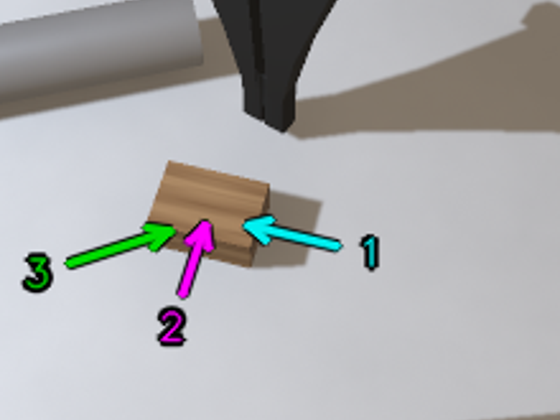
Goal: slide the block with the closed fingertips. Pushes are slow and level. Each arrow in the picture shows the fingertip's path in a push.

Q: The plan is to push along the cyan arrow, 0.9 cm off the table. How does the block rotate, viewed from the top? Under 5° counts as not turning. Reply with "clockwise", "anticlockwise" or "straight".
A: straight
